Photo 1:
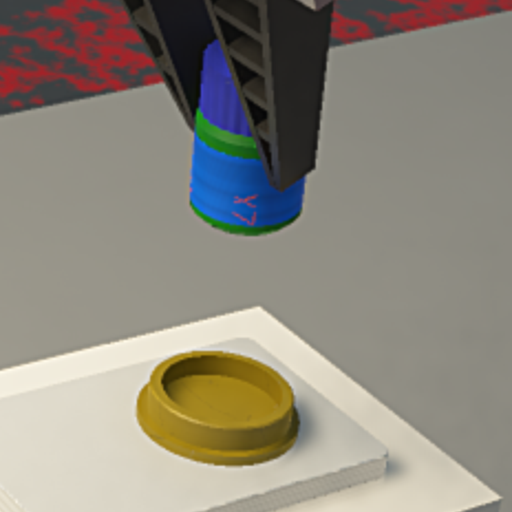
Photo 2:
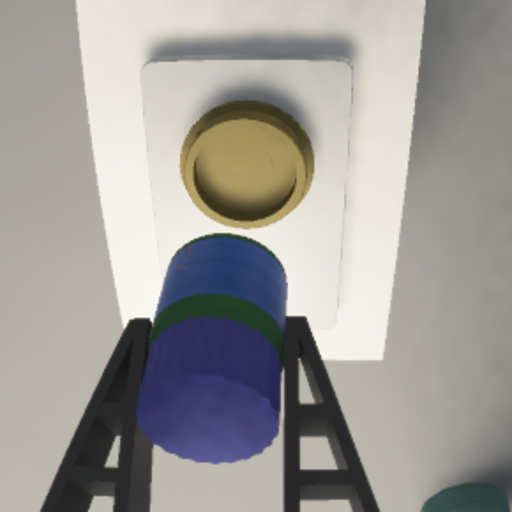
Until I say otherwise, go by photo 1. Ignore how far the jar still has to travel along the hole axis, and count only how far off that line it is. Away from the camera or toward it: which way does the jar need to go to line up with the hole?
away

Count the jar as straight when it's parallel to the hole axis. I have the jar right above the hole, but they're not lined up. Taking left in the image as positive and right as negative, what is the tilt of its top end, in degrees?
3°

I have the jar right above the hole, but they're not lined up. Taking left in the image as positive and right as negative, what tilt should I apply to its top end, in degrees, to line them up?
-3°

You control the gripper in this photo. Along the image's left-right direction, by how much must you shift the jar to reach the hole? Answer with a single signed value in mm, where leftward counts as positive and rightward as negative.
-1 mm

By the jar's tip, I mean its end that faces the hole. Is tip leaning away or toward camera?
away

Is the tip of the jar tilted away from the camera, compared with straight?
Yes
